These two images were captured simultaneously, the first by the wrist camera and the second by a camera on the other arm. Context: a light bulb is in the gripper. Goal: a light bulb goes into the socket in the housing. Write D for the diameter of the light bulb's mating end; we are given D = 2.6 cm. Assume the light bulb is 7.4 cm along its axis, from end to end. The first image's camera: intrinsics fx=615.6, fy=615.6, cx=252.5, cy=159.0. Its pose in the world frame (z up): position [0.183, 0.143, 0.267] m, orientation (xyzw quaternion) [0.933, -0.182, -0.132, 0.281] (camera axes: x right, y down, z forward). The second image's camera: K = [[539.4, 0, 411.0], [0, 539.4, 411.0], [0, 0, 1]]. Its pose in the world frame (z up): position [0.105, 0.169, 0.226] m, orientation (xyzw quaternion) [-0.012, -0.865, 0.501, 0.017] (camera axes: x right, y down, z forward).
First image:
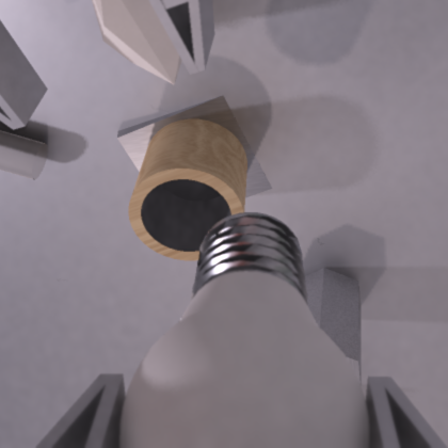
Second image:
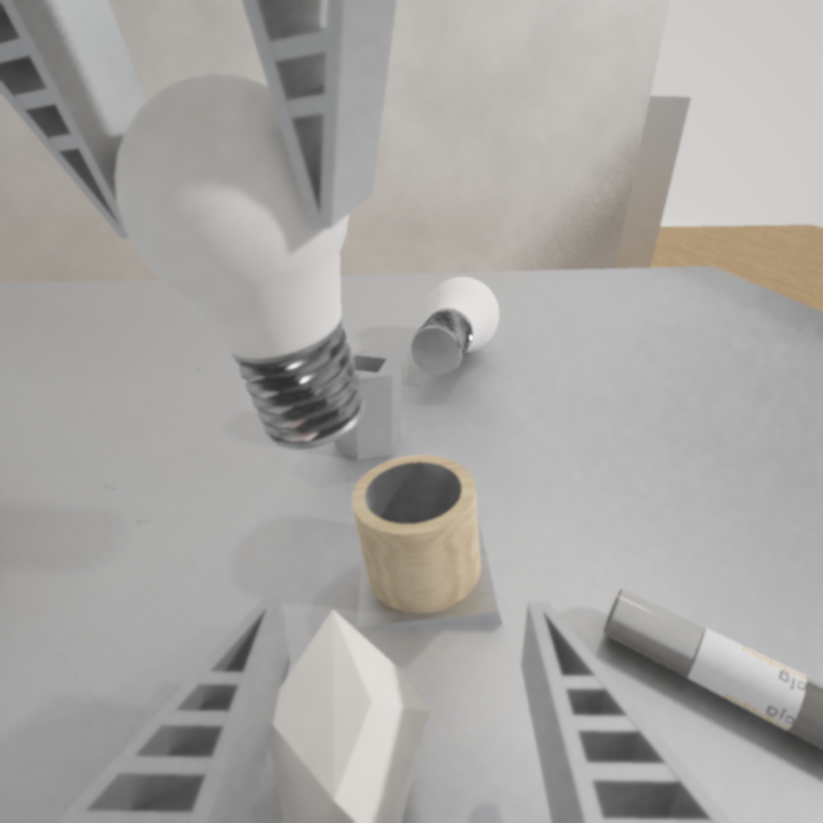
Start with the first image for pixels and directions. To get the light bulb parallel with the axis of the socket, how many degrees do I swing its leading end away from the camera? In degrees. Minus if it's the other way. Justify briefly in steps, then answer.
If it were straight, the light bulb would be seen about 41° from end-on
It's seen about 33° from end-on
Its tail end leans 41 - 33 = 8° closer to the camera, so its leading end points farther from the camera
=> -8

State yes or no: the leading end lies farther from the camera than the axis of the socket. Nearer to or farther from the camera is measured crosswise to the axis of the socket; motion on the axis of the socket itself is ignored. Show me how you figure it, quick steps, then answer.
The first image: leading end at (250, 254), socket at (186, 216)
The second image: leading end at (316, 417), socket at (413, 490)
Let g be the gap along the axis, d the offset away from the first image's camera, and s the offset to the right in the first image
s ≈ 18.4 mm
In the first image it looks 6.3 mm out along the axis: 0.62 g + 0.78 d - 0.06 s = 6.3
In the second image it looks -21.4 mm across the axis (right is positive): 0.56 d - 0.83 s = -21.4
Solving: g = 25.7 mm, d = -10.9 mm
=> no
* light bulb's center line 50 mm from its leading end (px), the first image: (245, 412)
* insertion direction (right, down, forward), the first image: [0.03, -0.53, 0.85]
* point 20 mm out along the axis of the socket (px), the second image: (404, 428)
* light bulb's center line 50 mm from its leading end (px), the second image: (245, 218)
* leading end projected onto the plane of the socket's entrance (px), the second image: (335, 498)
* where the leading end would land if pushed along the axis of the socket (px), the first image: (253, 193)
